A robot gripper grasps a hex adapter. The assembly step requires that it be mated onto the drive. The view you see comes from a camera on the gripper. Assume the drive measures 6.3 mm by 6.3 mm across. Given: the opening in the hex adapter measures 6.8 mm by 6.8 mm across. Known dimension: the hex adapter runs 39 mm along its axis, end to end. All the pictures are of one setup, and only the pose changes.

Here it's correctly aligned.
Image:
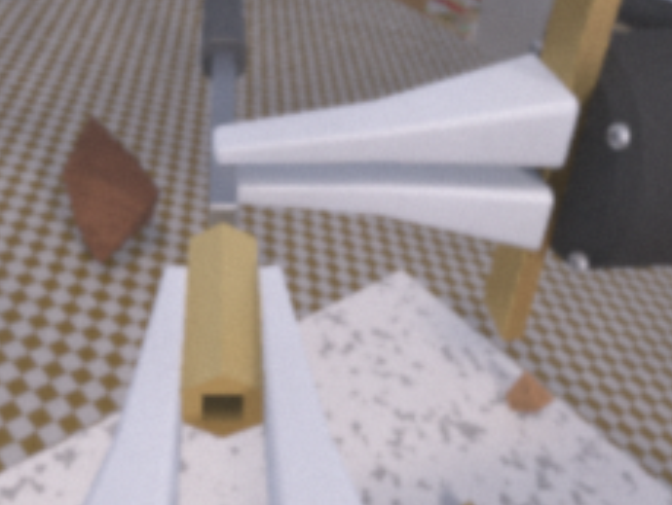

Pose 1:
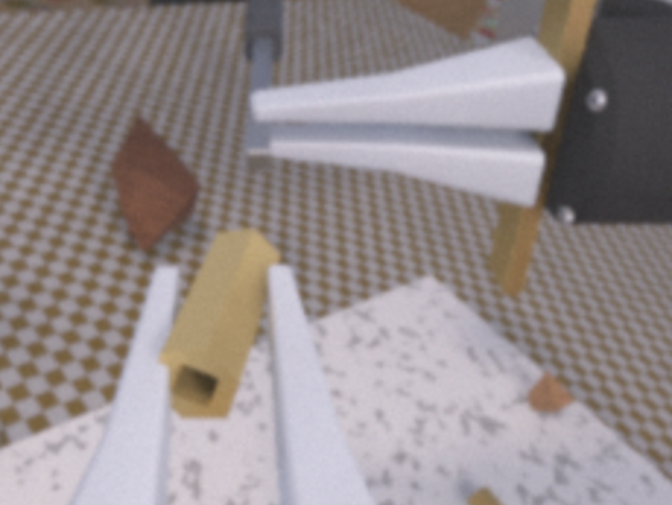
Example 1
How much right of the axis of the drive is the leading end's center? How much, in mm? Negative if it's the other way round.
-2

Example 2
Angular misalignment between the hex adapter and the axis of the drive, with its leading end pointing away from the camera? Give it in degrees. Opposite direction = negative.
6

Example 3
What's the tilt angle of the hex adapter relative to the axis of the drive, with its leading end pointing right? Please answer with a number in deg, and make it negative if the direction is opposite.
10

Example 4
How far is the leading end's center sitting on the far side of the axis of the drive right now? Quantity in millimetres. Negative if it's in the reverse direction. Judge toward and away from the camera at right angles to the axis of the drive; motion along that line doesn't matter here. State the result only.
-4

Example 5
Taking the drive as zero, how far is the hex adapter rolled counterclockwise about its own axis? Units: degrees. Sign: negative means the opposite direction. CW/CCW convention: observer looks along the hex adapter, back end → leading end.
-15

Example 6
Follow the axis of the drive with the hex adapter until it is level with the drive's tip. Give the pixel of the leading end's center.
(251, 149)

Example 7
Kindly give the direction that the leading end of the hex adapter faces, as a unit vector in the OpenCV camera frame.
[0.24, -0.40, 0.88]
